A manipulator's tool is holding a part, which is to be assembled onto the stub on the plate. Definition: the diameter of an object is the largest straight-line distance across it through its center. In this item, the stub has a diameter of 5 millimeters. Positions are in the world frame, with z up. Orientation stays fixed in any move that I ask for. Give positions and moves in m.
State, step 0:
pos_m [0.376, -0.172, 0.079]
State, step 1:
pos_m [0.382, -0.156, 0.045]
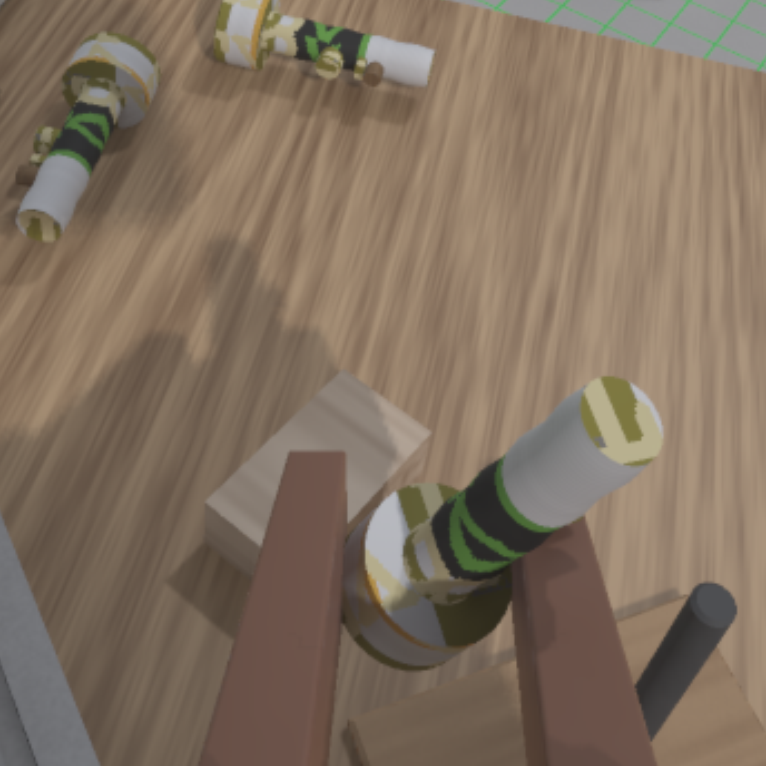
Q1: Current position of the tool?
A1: [0.382, -0.156, 0.045]
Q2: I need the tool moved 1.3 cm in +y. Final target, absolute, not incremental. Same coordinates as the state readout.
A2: [0.382, -0.143, 0.045]
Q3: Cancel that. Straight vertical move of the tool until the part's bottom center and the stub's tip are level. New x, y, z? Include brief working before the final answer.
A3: Now at [0.382, -0.156, 0.045]
Move by [0.000, 0.000, -0.004]
x: 0.382 + 0.000 = 0.382
y: -0.156 + 0.000 = -0.156
z: 0.045 - 0.004 = 0.041
Answer: [0.382, -0.156, 0.041]
